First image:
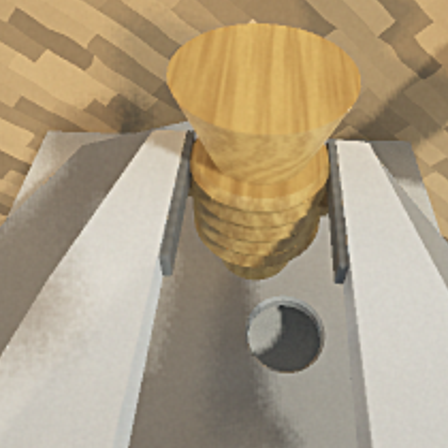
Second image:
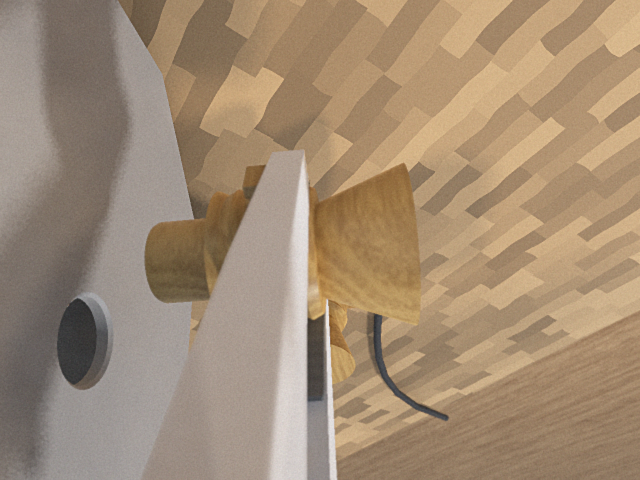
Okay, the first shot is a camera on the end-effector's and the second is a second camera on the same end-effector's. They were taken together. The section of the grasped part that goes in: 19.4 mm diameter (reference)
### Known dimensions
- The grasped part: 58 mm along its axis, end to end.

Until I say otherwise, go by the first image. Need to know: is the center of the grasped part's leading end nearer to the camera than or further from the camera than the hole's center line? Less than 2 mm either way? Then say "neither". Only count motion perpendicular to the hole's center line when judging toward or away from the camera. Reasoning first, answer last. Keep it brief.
The first image: tip at (255, 250), hole at (284, 332)
The second image: tip at (162, 262), hole at (88, 340)
Let g be the gap along the axis, d the offset away from the first image's camera, and s the offset to the right in the first image
s ≈ -10.4 mm
In the first image it looks 19.2 mm out along the axis: 0.44 g + 0.89 d + 0.07 s = 19.2
In the second image it looks 15.3 mm out along the axis: 0.85 g + 0.34 d + 0.4 s = 15.3
Solving: g = 17.4 mm, d = 13.8 mm
So: Further
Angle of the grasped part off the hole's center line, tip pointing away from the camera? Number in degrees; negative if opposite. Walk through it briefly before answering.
If it were straight, the grasped part would be seen about 35° from end-on
It's seen about 35° from end-on
Its tail end leans 35 - 35 = 0°
So: 0
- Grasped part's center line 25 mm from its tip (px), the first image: (258, 188)
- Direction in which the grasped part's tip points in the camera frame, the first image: [-0.06, 0.73, 0.68]
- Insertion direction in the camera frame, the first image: [-0.06, 0.72, 0.69]
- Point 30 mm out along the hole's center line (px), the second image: (213, 333)
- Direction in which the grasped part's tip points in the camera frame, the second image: [-0.99, 0.08, 0.08]
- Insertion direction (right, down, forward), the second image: [-0.99, 0.07, 0.09]
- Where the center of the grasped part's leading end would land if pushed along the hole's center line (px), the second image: (93, 267)
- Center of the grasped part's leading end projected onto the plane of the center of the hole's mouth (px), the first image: (253, 284)
